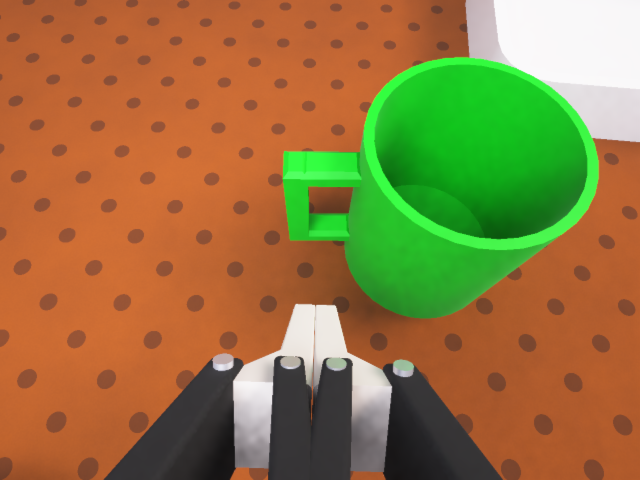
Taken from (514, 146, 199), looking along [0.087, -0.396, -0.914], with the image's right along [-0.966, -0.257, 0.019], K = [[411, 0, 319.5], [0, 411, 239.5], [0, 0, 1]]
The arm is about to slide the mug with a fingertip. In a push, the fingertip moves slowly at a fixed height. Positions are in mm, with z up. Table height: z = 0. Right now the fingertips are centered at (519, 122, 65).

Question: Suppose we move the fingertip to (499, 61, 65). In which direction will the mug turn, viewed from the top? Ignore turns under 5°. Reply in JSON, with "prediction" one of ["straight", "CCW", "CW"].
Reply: {"prediction": "CW"}

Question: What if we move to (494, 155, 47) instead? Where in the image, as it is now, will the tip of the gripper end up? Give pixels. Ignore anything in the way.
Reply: (361, 467)

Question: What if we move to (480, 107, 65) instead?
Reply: (442, 323)
